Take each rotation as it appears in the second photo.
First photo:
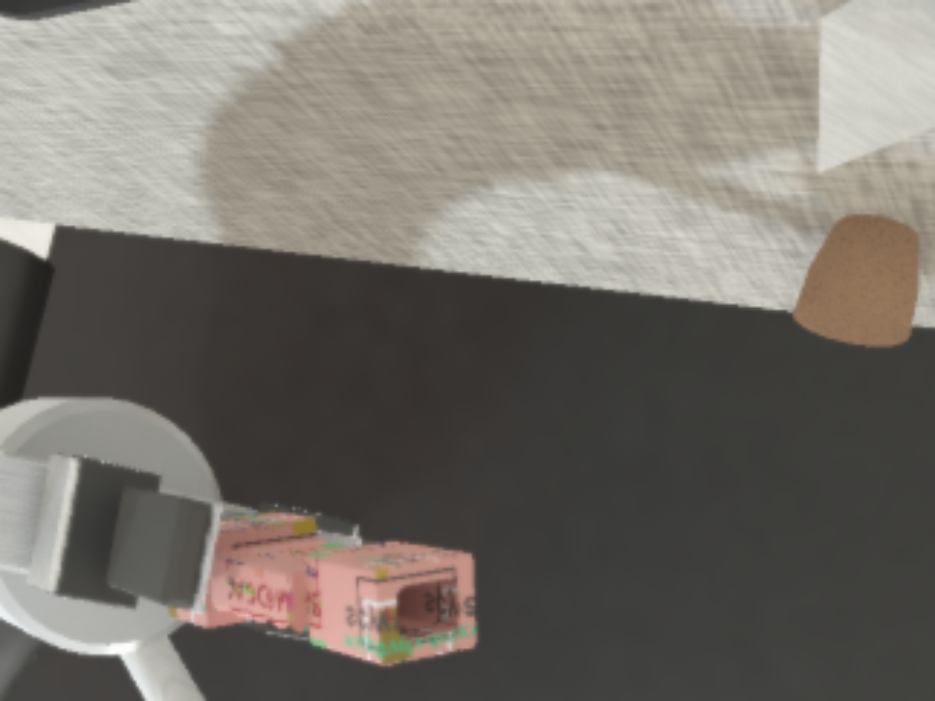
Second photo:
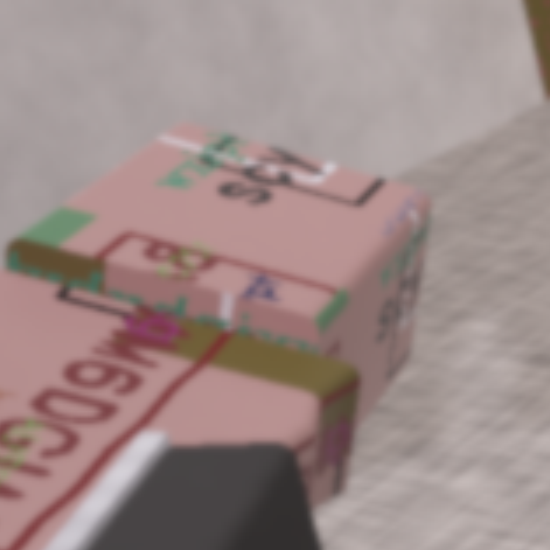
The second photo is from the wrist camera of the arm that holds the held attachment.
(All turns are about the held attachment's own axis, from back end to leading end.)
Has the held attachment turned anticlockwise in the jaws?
no
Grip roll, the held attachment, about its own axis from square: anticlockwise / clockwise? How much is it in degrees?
clockwise, 18°
